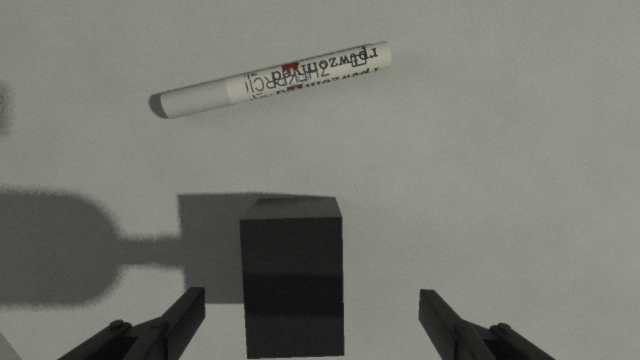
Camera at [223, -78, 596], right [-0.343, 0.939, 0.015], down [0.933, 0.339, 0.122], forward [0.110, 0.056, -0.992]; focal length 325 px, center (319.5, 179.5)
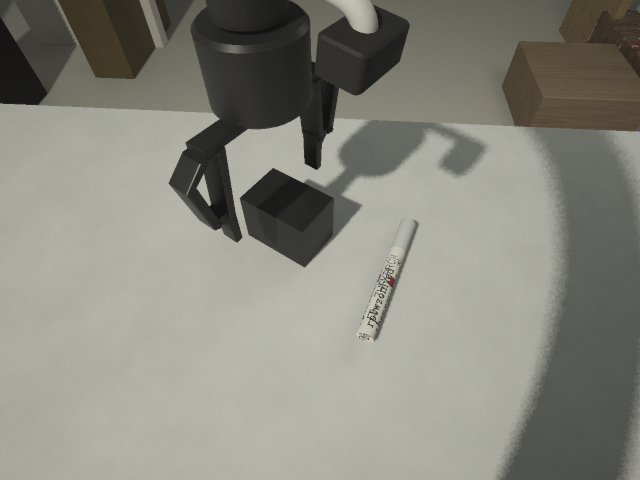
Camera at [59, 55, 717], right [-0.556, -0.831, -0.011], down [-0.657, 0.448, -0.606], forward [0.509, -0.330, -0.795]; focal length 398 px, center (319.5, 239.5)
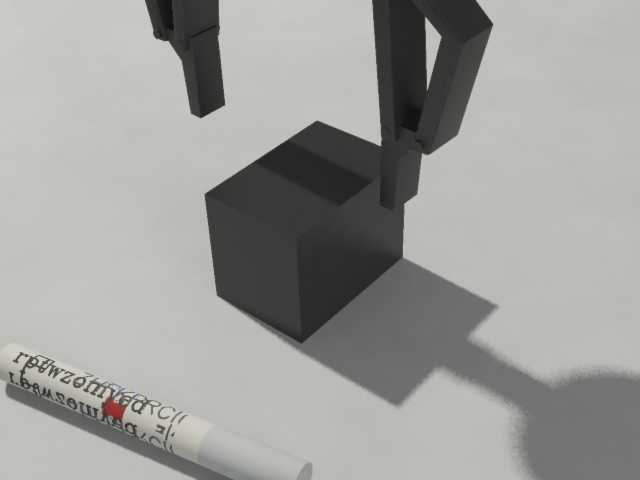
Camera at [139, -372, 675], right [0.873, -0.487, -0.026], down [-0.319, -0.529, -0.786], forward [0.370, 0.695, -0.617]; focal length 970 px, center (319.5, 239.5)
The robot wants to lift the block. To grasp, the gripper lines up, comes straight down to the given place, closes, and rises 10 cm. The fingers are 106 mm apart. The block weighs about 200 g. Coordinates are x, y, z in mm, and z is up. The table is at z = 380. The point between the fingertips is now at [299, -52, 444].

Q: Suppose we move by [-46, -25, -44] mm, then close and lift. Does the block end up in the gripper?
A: No

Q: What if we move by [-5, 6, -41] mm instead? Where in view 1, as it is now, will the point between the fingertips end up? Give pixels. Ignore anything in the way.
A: [325, 265]

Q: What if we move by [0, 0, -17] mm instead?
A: [312, 287]

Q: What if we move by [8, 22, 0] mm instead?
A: [348, 330]

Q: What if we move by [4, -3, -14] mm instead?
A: [305, 295]
